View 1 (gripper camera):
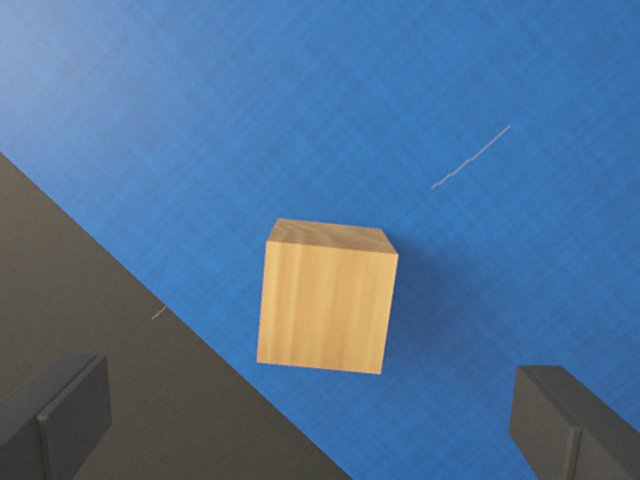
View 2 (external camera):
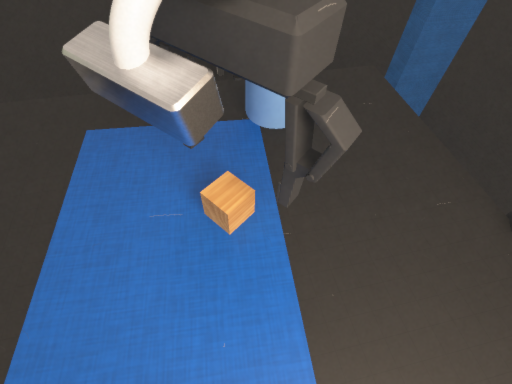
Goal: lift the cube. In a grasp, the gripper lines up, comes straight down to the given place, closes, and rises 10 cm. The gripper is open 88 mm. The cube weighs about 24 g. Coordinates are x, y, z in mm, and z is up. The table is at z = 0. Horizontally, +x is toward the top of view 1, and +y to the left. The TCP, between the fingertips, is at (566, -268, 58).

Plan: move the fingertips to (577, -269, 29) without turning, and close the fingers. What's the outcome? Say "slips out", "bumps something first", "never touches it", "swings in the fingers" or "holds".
holds

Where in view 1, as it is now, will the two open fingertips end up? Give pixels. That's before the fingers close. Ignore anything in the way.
(156, 298) and (475, 306)

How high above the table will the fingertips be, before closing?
29 mm

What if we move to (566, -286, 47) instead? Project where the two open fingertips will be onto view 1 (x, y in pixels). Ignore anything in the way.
(204, 366) and (567, 374)

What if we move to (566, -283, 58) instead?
(180, 389) and (580, 398)

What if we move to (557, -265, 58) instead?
(101, 427) and (495, 436)

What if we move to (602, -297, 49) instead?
(241, 222) and (638, 232)
